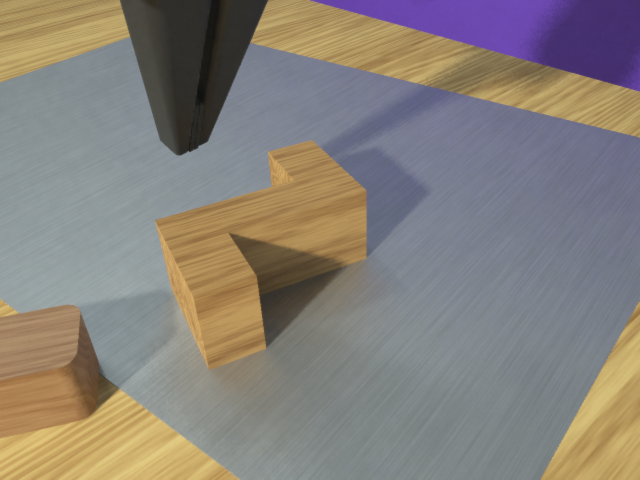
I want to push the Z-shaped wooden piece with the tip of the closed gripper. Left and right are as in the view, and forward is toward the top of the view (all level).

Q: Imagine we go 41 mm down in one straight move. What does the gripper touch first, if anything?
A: The Z-shaped wooden piece
